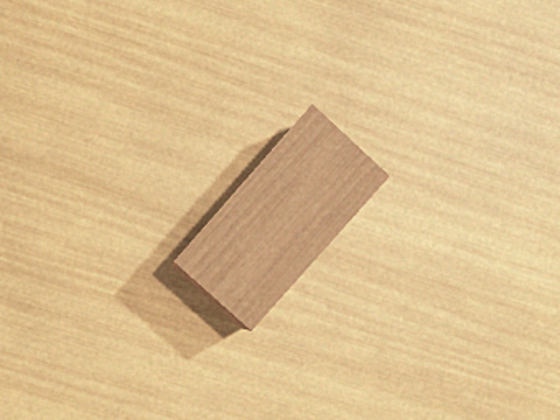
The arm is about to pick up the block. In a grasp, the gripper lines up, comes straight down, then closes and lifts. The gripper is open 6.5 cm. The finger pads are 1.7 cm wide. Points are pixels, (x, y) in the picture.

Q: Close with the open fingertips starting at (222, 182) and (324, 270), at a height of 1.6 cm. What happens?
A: It's held firmly, and lifts cleanly.
